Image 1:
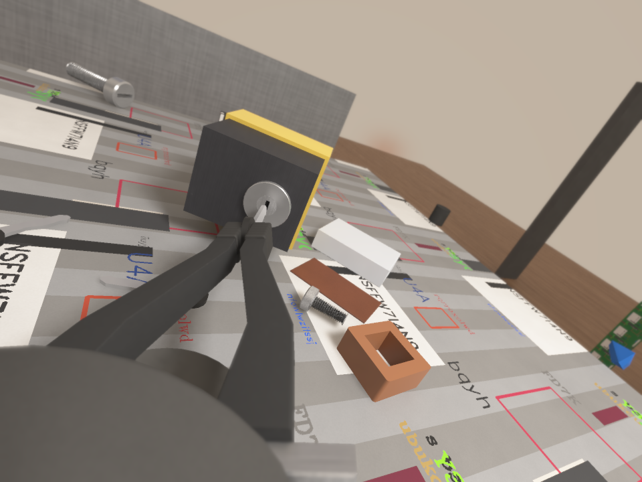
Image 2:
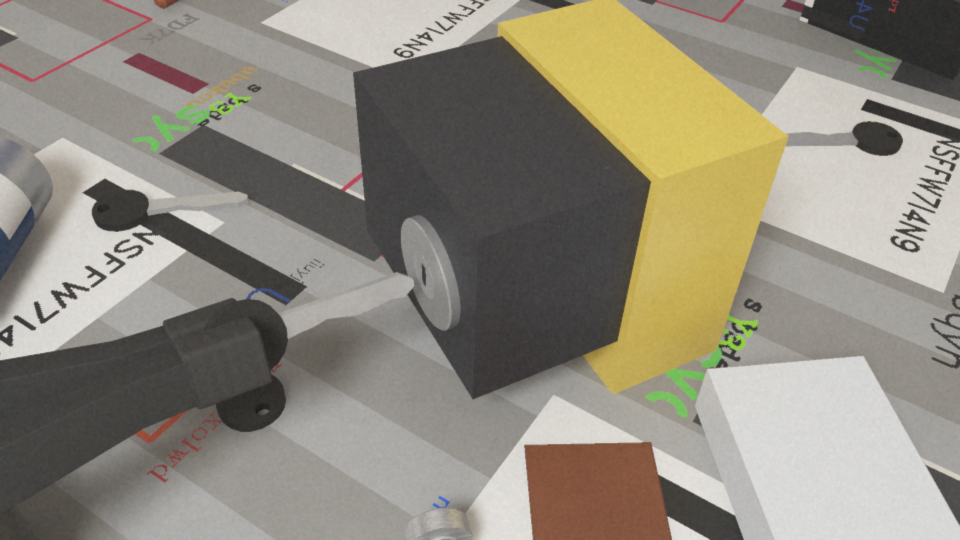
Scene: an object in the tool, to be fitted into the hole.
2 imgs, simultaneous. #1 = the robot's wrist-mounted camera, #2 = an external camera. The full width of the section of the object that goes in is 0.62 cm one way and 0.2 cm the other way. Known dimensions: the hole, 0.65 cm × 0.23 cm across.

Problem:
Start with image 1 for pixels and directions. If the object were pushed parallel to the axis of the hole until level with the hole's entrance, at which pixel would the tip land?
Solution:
(265, 206)
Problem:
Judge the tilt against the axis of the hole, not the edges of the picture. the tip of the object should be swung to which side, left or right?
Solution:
right
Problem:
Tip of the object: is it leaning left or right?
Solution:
Left.
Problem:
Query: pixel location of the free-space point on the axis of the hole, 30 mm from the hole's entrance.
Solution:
(252, 224)
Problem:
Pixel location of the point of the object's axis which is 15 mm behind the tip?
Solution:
(259, 217)
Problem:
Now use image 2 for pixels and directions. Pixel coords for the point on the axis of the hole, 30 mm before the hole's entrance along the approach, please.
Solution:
(305, 315)
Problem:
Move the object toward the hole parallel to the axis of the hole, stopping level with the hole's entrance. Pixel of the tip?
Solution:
(423, 277)
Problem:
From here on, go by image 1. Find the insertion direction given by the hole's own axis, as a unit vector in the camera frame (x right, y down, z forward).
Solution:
[0.09, -0.42, 0.90]
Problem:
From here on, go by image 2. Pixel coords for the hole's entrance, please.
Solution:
(424, 275)
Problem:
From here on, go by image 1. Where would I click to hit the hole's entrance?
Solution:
(266, 205)
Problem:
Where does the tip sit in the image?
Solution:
(264, 208)
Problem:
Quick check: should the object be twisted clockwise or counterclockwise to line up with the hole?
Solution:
clockwise
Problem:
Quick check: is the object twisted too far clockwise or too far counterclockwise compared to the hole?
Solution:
counterclockwise
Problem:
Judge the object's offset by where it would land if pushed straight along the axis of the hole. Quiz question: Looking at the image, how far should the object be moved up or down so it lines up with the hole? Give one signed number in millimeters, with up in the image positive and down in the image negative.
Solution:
+0.6 mm
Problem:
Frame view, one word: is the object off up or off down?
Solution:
down
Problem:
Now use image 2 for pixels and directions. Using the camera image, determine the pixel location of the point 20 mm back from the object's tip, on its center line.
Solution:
(334, 308)
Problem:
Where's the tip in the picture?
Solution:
(411, 281)
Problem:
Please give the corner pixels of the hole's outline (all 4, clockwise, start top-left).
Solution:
(421, 262), (425, 268), (426, 287), (422, 281)
